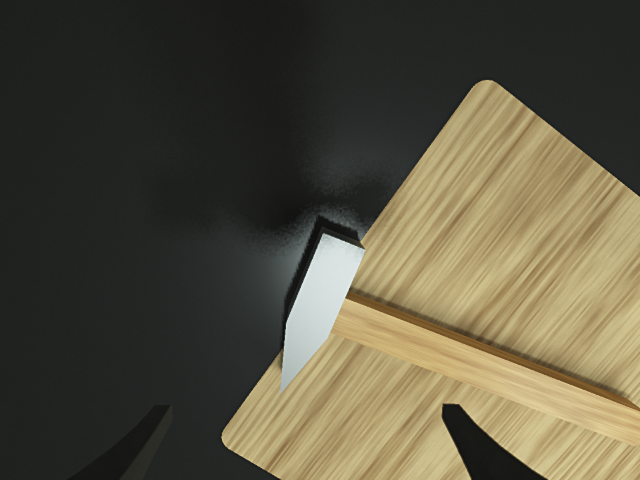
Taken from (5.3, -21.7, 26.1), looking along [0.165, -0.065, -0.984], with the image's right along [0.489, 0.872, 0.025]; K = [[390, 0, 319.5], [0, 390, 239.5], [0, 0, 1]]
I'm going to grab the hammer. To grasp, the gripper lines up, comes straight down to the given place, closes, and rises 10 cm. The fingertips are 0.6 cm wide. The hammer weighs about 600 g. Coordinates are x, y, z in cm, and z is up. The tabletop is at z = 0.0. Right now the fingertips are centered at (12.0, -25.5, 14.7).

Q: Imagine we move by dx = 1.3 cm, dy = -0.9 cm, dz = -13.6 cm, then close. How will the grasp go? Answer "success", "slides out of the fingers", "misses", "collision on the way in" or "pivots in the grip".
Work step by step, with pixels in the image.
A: Open fingertips: (242, 309) and (371, 310)
Their height above the table: 1.1 cm
Way in: a finger hits the hammer at (373, 311).
Answer: collision on the way in

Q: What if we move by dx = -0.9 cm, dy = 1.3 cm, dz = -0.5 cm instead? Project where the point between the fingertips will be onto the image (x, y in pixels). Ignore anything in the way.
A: (328, 362)

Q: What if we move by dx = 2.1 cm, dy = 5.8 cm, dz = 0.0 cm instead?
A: (496, 380)
